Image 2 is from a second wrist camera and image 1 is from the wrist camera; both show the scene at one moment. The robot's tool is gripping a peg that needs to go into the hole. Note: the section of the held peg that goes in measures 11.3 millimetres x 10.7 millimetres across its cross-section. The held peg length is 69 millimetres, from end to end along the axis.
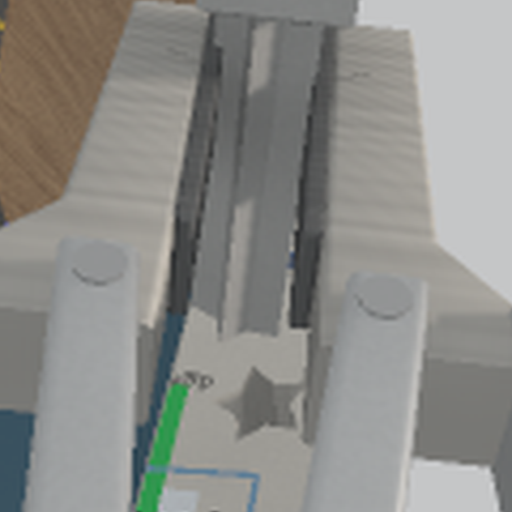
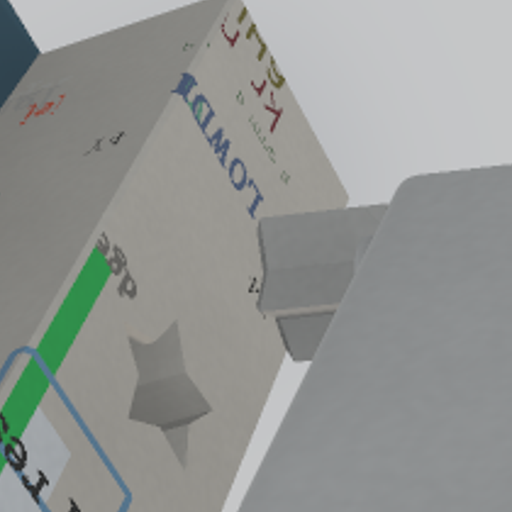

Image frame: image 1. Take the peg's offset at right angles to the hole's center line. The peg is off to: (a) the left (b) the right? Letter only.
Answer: a

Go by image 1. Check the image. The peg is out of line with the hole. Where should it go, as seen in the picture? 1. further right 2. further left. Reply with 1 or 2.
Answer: 1

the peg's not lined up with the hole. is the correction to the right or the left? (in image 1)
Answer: to the right

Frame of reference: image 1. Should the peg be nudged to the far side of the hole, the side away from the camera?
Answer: No

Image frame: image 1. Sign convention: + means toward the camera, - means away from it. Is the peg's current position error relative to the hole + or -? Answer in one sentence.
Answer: The error is -.

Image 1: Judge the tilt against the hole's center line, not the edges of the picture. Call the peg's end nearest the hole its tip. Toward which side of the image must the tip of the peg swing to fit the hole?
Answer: Right

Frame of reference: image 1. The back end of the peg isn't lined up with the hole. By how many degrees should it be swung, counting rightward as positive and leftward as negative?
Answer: -10°

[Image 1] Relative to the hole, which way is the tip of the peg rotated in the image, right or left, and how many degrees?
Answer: Left, 10 degrees

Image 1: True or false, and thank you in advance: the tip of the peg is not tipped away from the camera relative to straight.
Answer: False

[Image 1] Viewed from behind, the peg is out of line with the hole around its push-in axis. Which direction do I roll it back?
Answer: Clockwise
